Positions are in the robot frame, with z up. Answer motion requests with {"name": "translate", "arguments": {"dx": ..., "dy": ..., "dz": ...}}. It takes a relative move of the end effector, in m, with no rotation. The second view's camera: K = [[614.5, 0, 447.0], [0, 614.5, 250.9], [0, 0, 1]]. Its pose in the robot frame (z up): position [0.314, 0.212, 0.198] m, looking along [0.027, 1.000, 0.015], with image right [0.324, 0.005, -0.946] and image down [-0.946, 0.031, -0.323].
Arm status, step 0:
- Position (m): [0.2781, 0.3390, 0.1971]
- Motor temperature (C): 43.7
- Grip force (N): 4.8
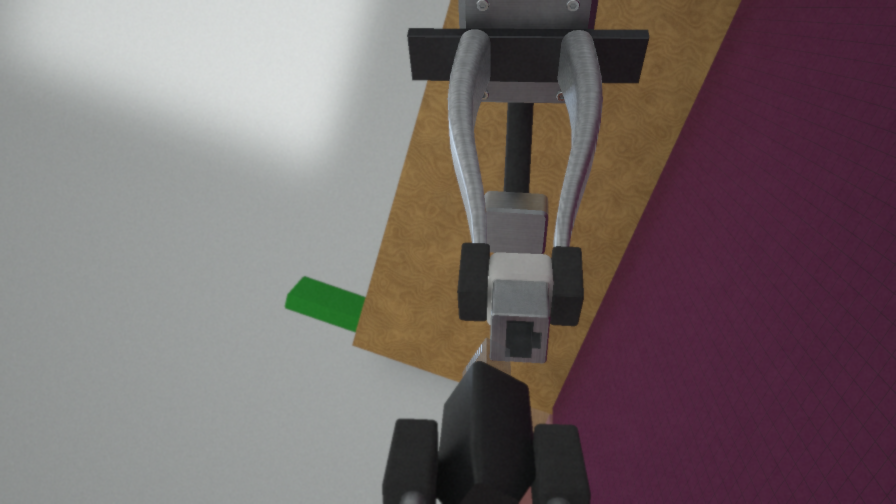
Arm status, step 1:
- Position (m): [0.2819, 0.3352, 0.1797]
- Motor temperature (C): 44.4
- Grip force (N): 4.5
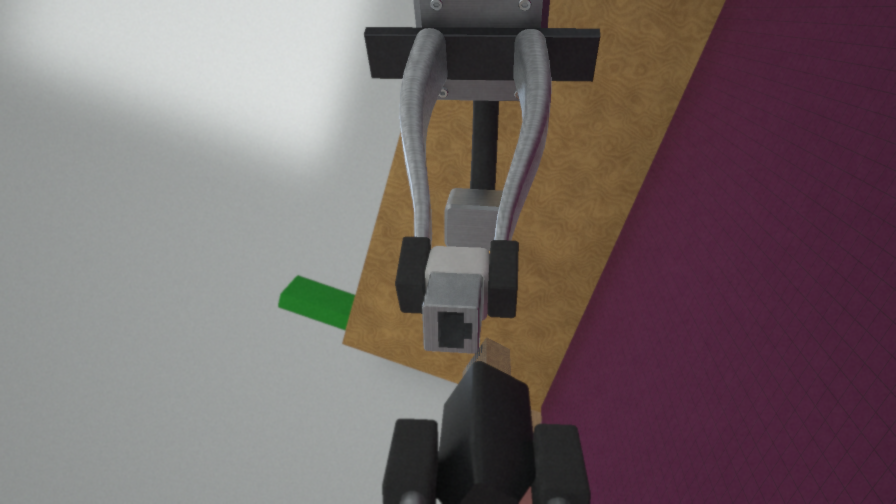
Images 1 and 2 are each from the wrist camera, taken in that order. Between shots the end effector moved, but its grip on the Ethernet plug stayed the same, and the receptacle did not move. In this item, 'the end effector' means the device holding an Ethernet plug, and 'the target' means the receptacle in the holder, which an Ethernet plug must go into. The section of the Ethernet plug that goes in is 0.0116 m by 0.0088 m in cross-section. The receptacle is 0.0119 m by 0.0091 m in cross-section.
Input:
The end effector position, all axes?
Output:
[0.2819, 0.3352, 0.1797]
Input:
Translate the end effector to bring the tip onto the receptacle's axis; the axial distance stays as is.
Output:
{"name": "translate", "arguments": {"dx": -0.0029, "dy": 0.0010, "dz": 0.0094}}
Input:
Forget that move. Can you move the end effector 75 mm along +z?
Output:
{"name": "translate", "arguments": {"dx": 0.0000, "dy": 0.0000, "dz": 0.0750}}
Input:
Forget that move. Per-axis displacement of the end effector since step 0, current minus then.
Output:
[0.0038, -0.0038, -0.0174]
